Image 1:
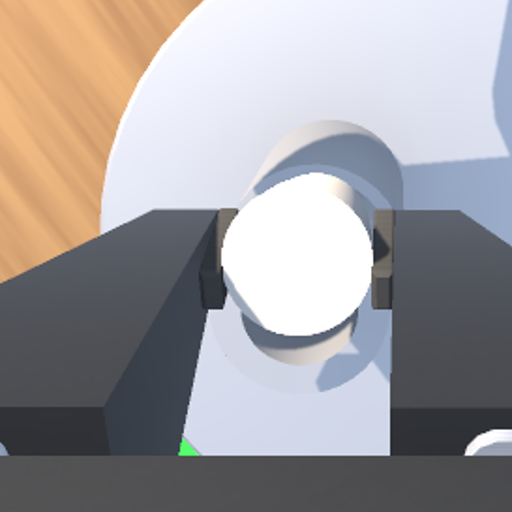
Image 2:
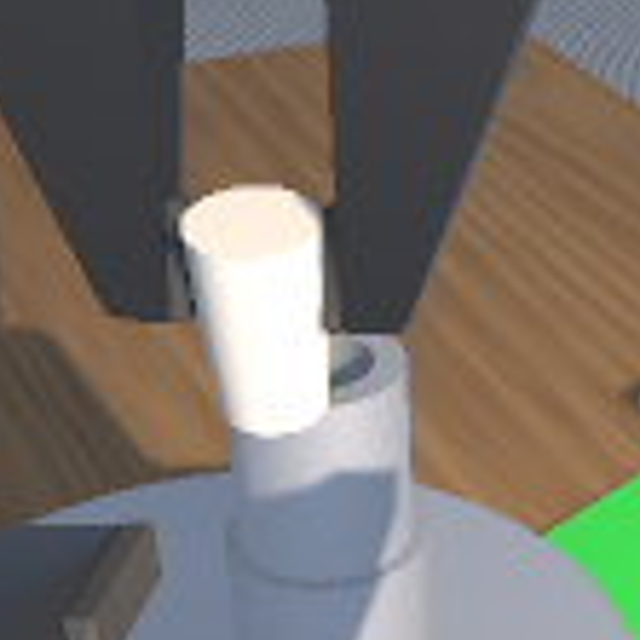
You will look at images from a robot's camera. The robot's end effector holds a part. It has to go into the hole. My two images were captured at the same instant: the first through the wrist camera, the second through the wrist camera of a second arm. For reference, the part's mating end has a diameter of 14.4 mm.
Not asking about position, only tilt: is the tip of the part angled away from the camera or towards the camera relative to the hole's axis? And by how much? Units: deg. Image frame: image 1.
6 degrees away
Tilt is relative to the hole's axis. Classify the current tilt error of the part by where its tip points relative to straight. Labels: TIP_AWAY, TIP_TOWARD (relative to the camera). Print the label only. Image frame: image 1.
TIP_AWAY
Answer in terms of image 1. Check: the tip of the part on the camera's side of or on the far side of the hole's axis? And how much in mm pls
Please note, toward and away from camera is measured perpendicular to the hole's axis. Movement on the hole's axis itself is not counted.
12 mm to the camera's side
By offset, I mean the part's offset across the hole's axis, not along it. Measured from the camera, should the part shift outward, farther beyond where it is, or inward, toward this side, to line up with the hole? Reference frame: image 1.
Outward
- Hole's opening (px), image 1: (299, 310)
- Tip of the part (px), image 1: (316, 224)
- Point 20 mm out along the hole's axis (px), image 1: (282, 372)
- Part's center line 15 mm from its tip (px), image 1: (306, 244)
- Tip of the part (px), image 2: (274, 401)
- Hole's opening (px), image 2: (314, 361)
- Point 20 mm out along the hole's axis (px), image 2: (303, 216)
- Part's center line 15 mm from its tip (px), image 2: (261, 297)
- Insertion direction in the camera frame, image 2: [-0.06, 0.83, 0.56]
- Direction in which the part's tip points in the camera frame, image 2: [-0.06, 0.76, 0.65]
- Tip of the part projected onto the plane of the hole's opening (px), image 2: (275, 407)
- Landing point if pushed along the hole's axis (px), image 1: (317, 222)
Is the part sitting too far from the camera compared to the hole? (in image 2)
No
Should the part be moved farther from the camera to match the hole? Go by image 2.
Yes
